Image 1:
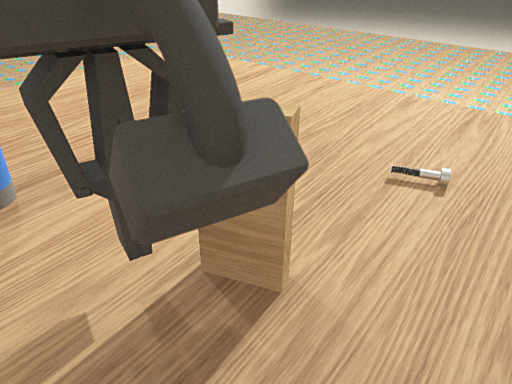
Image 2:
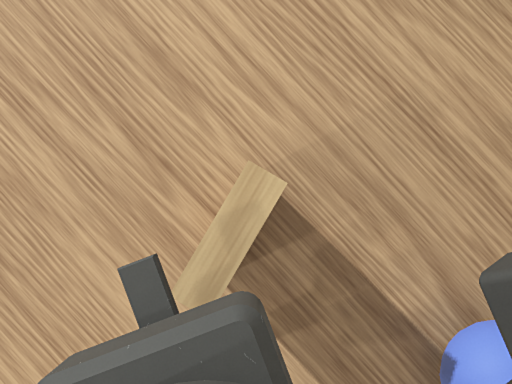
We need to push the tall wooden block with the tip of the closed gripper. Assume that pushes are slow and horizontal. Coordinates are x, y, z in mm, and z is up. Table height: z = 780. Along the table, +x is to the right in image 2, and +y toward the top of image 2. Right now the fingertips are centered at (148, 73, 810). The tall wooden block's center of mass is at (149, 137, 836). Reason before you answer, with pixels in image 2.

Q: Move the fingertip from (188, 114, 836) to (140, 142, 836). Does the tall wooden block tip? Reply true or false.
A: Center of mass: (234, 230)
Path: (321, 282) to (214, 219)
The push is 56 mm up, and the edge of the base is 8 mm past the center of mass.
Tipping takes table friction over about 0.1, and most tables have more.
Answer: true
